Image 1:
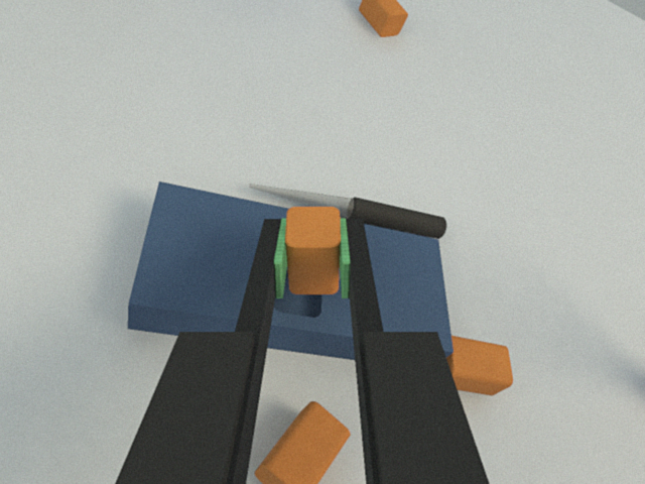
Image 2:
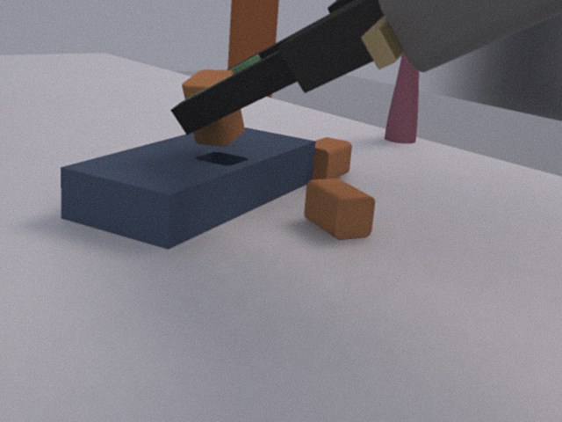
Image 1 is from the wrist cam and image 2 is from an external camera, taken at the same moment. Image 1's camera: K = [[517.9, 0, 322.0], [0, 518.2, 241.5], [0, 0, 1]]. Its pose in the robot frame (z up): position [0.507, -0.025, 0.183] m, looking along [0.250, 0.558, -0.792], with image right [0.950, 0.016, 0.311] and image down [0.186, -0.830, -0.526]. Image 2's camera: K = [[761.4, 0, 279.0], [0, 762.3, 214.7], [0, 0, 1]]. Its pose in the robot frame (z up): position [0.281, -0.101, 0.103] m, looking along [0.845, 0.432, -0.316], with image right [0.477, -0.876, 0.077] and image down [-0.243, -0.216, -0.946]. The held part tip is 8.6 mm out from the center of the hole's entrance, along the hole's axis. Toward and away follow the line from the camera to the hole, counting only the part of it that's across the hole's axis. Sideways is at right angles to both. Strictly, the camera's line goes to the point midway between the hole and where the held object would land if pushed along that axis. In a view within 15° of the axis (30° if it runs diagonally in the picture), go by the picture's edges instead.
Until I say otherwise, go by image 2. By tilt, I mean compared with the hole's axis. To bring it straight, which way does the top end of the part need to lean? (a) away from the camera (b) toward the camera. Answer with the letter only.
a
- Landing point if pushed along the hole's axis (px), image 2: x=219, y=155

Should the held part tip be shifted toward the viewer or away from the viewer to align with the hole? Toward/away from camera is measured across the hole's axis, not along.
Toward

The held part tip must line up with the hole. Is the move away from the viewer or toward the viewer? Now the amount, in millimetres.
4.5 mm toward
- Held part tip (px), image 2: x=220, y=136
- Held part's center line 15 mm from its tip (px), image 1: x=313, y=248
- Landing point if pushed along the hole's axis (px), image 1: x=307, y=286
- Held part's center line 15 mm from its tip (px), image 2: x=213, y=104
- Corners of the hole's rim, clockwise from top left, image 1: x=275, y=267, x=322, y=275, x=321, y=318, x=272, y=311
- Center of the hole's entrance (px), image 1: x=298, y=292
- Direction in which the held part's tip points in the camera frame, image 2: [0.16, 0.84, 0.52]
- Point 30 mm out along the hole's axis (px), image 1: x=324, y=250
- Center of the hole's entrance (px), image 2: x=221, y=158
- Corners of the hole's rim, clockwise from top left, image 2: x=192, y=158, x=215, y=151, x=250, y=158, x=228, y=166
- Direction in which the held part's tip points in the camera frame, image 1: [0.00, 0.64, 0.77]

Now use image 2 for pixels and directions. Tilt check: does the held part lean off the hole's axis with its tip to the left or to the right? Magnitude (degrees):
14° right

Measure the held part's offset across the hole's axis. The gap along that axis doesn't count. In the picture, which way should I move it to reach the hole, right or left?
right
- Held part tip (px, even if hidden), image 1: x=314, y=275
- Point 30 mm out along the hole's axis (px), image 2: x=225, y=88
